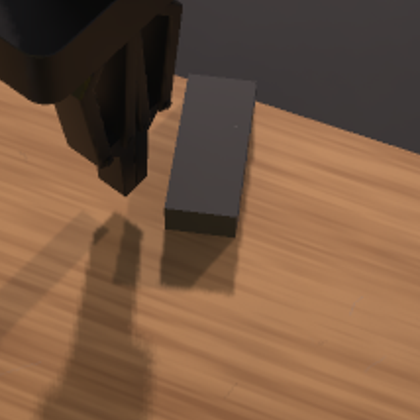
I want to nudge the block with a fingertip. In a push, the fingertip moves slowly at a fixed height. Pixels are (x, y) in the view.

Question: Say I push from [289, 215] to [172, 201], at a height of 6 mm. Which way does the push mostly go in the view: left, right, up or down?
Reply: left

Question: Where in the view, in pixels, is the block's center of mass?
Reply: [211, 154]

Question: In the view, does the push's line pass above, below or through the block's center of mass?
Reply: Below it

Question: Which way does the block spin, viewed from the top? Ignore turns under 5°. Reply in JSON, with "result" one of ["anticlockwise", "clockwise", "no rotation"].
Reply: {"result": "clockwise"}
